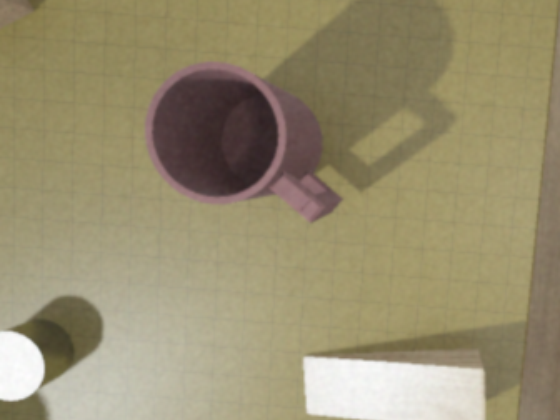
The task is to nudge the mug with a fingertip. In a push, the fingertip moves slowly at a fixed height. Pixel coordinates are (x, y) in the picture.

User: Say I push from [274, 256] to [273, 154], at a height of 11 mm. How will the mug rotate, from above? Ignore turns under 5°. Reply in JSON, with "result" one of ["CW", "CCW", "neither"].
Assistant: {"result": "neither"}
